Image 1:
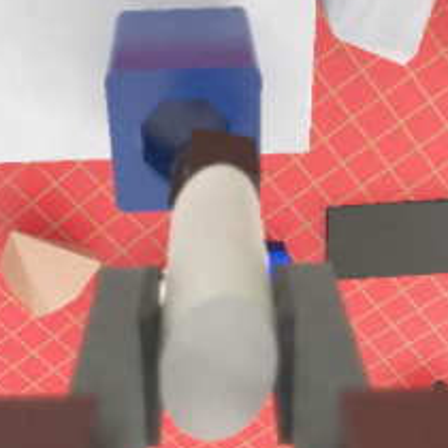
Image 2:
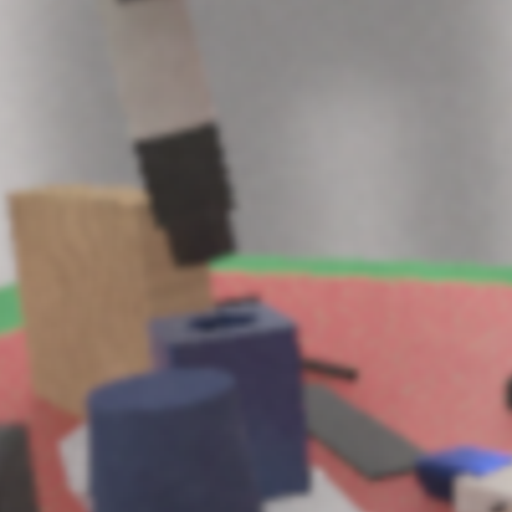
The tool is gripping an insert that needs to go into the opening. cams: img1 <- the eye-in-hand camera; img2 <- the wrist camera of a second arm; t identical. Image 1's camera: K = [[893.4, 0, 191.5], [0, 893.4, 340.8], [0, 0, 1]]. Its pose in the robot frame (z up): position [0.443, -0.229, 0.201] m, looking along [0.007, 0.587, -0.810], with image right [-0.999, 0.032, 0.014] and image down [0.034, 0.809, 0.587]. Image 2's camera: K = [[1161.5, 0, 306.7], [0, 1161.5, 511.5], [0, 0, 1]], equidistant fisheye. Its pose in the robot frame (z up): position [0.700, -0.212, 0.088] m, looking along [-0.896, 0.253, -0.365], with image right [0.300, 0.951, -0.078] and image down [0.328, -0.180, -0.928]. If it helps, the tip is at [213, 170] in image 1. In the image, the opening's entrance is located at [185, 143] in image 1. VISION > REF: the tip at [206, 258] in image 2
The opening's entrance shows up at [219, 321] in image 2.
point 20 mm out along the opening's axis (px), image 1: [186, 188]
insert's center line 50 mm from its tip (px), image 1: [215, 276]
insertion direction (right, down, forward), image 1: [-0.01, -0.59, 0.81]
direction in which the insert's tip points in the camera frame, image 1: [0.02, -0.46, 0.89]
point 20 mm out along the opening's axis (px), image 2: [211, 235]
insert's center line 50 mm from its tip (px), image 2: [153, 48]
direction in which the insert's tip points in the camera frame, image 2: [0.21, 0.88, 0.42]
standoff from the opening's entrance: 14.2 mm
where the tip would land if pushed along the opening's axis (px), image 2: [212, 318]
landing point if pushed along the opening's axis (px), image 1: [211, 139]

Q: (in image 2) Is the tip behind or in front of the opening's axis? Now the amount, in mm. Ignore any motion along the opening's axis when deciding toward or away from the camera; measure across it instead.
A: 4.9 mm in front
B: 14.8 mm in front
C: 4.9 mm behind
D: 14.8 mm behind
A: C

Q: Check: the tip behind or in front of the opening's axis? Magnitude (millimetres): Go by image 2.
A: behind, 4.9 mm

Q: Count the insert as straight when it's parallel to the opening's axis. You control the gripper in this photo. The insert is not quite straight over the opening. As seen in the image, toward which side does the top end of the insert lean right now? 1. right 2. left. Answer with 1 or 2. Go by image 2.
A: 2

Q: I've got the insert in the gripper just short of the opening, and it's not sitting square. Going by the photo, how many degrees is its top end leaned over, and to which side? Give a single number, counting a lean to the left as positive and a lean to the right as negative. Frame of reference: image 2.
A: 8°

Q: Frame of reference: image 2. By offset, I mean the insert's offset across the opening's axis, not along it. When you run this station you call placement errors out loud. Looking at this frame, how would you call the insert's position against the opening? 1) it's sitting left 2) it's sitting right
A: 1

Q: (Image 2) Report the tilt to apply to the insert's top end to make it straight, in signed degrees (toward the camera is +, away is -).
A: -3°

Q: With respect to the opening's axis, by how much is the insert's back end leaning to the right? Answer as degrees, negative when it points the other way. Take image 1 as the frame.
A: -1
